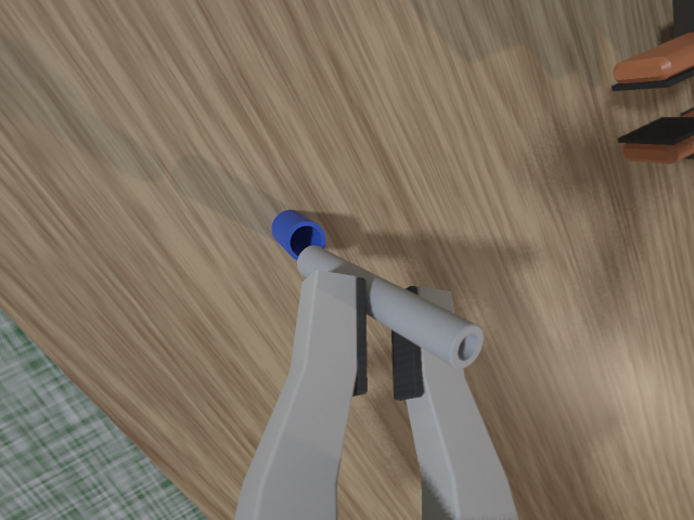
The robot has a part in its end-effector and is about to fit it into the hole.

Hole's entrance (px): [306, 241]
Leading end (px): [311, 261]
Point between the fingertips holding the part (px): [378, 287]
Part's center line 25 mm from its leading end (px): [366, 291]
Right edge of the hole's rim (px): [321, 240]
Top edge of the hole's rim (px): [305, 225]
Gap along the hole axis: 8 mm
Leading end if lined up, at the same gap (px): [314, 248]
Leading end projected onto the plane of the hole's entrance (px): [303, 254]

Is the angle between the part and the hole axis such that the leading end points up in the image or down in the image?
Up

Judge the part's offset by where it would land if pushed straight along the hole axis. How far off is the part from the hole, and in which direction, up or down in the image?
4 mm down

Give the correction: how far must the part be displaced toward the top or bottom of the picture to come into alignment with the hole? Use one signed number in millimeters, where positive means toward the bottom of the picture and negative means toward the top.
-4 mm

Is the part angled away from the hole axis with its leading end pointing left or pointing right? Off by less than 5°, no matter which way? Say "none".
Left
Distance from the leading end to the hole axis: 4 mm
